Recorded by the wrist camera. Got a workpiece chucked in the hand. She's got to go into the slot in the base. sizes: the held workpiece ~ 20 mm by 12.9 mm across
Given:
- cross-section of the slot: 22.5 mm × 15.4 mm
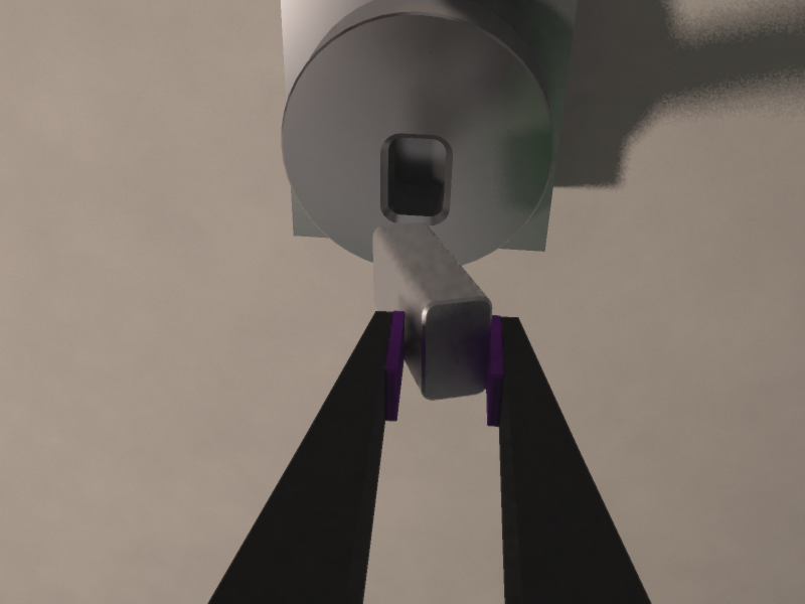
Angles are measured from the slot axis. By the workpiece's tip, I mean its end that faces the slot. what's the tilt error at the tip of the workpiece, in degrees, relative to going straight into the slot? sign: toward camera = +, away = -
-11°
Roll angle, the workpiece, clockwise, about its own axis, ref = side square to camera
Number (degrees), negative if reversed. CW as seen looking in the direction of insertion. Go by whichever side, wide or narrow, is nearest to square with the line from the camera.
31
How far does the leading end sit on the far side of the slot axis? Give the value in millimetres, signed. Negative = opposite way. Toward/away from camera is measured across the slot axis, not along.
0.2
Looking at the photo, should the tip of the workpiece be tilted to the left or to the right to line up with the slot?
To the right.
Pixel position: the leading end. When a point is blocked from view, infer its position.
[401, 265]
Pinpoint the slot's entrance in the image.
[415, 180]
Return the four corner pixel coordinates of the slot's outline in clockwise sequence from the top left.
[387, 139], [446, 142], [442, 220], [386, 216]
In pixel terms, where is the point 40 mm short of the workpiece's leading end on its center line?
[455, 347]
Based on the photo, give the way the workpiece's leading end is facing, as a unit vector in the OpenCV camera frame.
[-0.24, -0.41, 0.88]
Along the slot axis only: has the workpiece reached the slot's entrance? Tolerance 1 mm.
No
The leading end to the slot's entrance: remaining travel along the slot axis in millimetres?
45.6 mm
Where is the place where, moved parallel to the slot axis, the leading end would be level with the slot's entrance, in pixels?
[416, 181]
